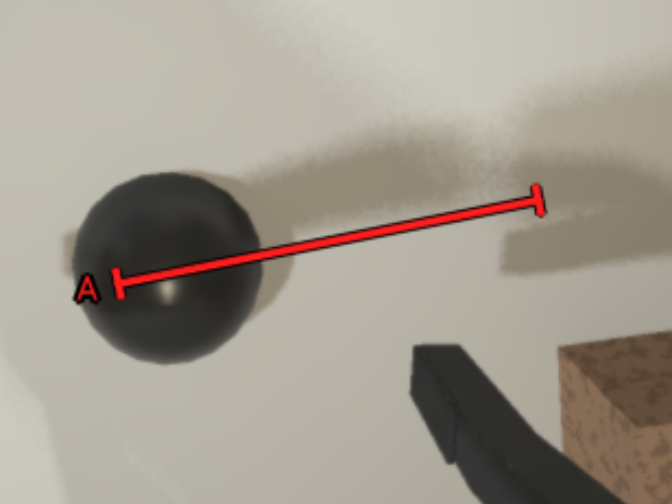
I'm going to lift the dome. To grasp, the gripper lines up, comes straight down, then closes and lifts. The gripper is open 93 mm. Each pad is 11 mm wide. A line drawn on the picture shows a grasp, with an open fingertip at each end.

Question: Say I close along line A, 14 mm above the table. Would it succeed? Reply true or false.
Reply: false
